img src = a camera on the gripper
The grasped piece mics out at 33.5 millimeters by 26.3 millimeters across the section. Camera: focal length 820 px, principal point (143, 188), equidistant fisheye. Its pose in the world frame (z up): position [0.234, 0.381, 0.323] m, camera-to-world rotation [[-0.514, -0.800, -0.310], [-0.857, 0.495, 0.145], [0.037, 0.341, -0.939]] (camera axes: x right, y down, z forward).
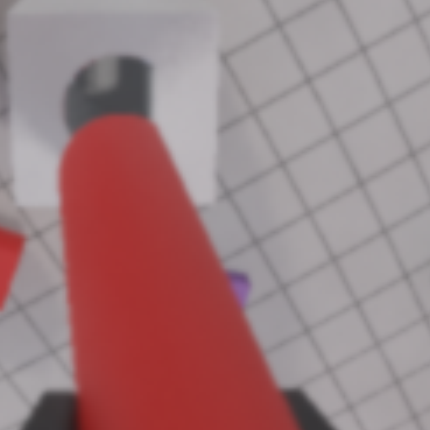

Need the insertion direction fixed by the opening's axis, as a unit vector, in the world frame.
[0.00, 0.00, -1.00]
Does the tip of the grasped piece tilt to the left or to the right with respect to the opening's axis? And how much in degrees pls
Left, 5°
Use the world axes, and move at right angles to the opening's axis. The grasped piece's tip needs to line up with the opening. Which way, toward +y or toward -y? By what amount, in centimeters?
-y, 0.37 cm
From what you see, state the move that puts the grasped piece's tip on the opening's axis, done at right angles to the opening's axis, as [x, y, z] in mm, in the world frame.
[5.7, -3.7, 0.0]
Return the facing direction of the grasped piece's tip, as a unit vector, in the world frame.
[0.07, 0.06, -1.00]
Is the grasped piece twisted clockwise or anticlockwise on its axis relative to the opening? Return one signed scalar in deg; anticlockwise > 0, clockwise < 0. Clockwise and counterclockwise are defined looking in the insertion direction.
0
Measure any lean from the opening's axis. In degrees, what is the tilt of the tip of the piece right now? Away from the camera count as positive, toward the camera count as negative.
-2°
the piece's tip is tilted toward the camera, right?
yes
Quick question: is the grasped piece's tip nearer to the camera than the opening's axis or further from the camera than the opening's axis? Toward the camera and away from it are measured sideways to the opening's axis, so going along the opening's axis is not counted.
Further
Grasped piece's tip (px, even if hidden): (120, 174)
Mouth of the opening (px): (119, 110)
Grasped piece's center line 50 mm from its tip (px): (144, 259)
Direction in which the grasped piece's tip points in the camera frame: [-0.12, -0.37, 0.92]
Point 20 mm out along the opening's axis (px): (120, 128)
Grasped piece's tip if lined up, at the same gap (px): (121, 149)
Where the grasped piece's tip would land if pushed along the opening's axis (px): (119, 131)
